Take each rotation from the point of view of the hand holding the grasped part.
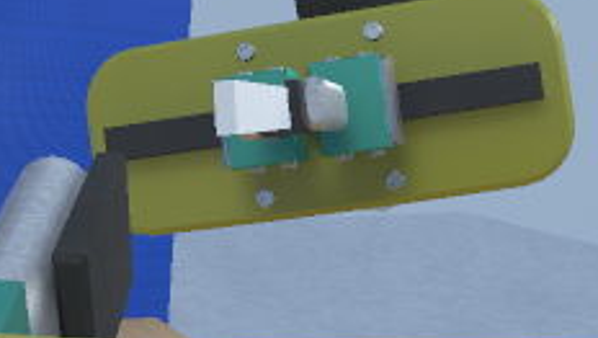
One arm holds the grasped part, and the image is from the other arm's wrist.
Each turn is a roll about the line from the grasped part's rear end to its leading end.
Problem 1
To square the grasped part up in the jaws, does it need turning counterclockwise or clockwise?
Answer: Clockwise
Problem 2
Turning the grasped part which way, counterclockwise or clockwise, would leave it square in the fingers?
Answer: Clockwise
